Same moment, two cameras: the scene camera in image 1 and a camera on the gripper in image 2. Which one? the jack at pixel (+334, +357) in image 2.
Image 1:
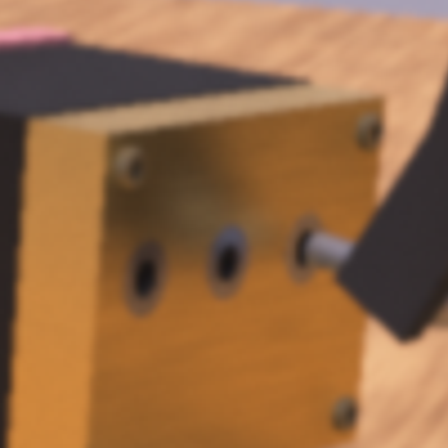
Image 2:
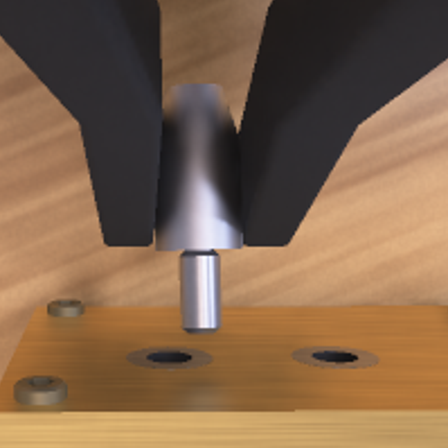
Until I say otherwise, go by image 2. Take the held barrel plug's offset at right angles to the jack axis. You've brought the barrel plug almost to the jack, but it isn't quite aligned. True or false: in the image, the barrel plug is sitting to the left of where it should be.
True

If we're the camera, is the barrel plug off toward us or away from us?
toward us

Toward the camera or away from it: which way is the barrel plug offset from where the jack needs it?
Toward

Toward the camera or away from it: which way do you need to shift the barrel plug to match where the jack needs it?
Away

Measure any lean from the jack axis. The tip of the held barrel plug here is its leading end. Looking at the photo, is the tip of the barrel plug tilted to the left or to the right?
To the right.

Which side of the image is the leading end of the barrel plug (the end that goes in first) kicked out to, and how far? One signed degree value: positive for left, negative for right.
-3.1°

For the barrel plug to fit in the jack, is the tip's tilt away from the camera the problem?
No

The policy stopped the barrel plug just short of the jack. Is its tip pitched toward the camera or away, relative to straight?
Its tip is pitched toward the camera.

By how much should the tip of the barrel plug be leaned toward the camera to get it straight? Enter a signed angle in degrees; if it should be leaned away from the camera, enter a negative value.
-7.3°
